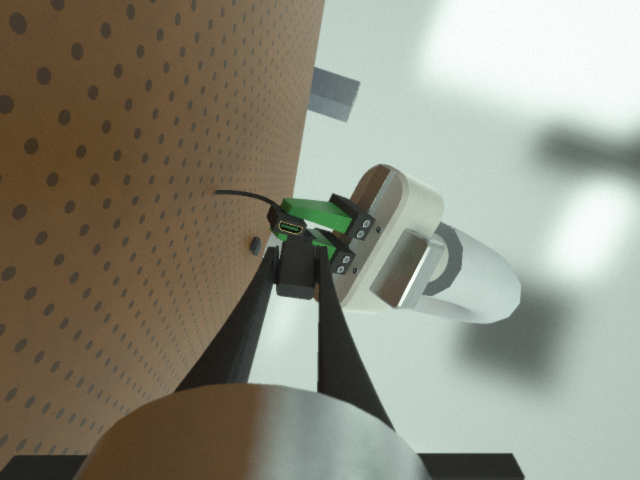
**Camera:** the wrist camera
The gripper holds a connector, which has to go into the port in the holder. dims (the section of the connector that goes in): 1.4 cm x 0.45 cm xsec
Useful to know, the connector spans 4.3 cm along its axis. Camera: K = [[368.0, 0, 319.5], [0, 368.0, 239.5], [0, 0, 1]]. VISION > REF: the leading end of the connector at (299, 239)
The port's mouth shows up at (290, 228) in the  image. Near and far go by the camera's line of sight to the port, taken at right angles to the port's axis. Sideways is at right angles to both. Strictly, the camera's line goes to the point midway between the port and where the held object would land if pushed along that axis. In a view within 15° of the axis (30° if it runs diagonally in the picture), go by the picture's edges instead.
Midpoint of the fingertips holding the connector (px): (298, 257)
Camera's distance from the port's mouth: 22.2 cm
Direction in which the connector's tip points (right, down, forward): [0.00, -0.56, 0.83]
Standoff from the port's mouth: 19.5 mm
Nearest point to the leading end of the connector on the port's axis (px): (298, 243)
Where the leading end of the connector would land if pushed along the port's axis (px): (291, 224)
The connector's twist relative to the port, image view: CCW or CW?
CCW
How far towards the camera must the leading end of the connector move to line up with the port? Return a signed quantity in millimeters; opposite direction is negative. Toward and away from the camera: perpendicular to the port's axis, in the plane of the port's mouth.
-1.8
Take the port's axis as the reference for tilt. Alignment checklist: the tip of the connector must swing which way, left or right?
left
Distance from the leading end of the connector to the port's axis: 2.5 mm
